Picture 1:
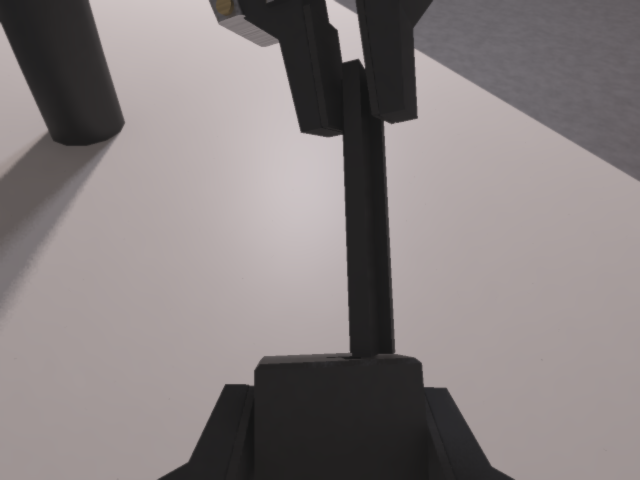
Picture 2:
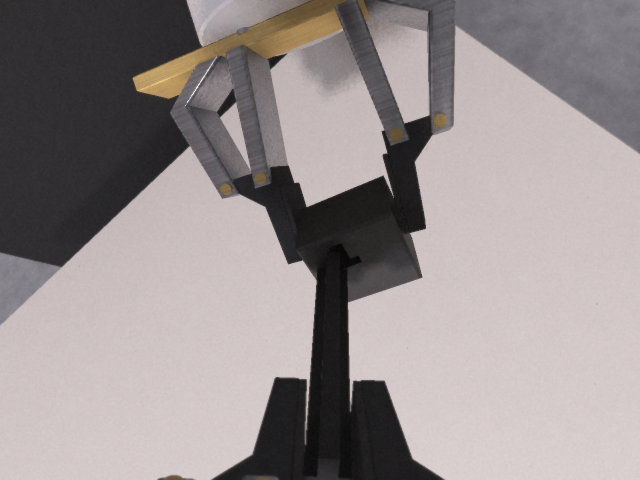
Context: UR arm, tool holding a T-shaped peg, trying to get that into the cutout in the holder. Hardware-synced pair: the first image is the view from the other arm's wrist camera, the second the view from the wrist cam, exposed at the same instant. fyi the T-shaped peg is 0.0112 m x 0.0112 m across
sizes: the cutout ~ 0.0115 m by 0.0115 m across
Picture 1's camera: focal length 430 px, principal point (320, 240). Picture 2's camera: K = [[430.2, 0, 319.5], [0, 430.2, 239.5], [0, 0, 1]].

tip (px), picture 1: (368, 354)
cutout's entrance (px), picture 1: (352, 357)
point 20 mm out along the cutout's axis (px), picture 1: (348, 275)
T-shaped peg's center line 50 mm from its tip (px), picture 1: (360, 161)
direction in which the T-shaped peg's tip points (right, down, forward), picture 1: [0.02, 0.99, -0.15]
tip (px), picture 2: (332, 263)
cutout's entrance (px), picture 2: (341, 256)
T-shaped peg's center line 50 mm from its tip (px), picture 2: (330, 376)
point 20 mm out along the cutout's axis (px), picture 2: (343, 295)
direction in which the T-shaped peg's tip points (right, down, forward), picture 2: [0.04, -0.57, 0.82]
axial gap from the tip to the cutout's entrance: 0.5 mm
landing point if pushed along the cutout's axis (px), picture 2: (332, 262)
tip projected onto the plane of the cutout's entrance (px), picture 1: (368, 356)
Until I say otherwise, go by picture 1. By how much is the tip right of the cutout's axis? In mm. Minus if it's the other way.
3.9
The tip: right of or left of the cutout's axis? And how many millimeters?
right, 3.9 mm
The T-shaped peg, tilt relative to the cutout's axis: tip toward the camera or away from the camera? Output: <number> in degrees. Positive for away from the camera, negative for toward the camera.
3
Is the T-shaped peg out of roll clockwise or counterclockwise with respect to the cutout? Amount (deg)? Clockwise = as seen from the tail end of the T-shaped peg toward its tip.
clockwise, 28°
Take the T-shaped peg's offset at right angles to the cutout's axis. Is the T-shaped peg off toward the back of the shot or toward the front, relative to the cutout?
Toward the back
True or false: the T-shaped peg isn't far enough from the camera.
False
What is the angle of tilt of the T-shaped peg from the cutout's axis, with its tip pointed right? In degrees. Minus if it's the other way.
-1
